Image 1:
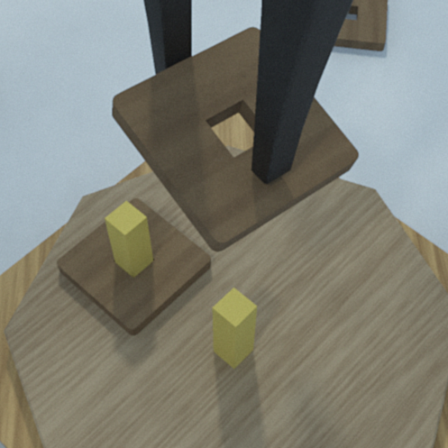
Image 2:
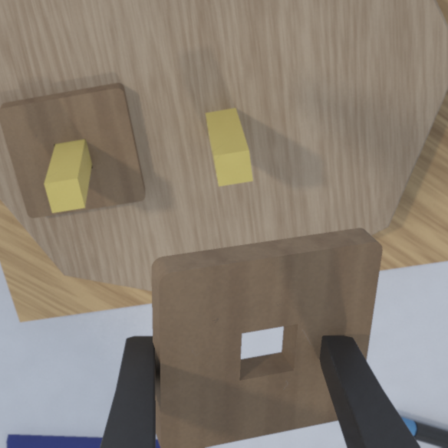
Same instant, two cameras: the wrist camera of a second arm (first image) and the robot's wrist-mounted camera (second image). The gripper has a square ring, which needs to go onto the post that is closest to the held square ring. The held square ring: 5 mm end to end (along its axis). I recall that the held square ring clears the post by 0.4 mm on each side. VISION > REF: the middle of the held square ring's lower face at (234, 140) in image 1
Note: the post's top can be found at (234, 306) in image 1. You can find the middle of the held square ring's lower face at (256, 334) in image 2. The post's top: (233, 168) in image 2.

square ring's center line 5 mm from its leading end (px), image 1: (238, 128)
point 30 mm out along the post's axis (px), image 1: (236, 254)
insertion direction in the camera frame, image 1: [-0.02, 0.50, 0.86]
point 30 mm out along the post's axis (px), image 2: (247, 224)
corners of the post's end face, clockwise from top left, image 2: (213, 155), (249, 150), (253, 181), (218, 186)
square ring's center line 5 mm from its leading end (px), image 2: (267, 351)
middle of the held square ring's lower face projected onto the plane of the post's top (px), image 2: (220, 164)
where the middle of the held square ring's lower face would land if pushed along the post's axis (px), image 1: (230, 296)
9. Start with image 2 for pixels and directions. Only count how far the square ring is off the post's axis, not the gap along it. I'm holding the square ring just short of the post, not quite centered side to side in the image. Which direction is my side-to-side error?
Leftward.
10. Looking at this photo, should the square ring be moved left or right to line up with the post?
It should be moved right.
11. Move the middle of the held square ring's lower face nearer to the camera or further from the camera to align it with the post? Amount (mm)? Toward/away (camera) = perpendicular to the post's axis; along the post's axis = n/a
further, 2.2 mm
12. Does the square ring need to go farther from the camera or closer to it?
Farther from the camera, by 2.2 mm.
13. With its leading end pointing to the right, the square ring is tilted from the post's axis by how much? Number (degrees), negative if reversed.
-14
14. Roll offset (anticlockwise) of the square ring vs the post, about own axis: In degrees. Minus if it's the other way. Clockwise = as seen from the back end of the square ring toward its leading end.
-10
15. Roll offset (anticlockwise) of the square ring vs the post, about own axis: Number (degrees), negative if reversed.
-10
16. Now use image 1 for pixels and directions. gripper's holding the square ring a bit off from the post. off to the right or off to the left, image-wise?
to the left
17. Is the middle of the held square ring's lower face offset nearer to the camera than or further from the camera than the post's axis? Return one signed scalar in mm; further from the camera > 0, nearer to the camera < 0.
3.7
